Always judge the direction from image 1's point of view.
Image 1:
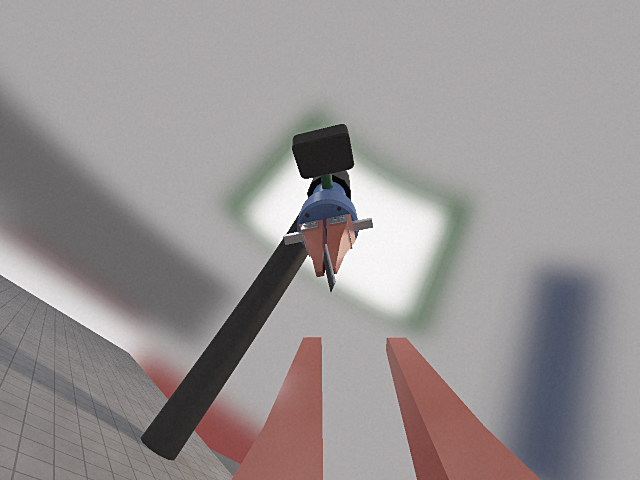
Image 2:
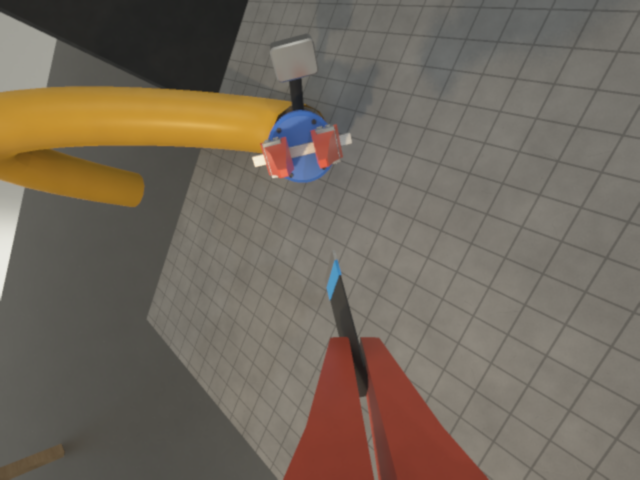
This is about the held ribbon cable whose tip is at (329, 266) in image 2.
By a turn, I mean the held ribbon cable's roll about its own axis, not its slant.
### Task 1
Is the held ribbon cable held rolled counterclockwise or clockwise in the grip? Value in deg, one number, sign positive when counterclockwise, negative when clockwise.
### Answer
+4.8
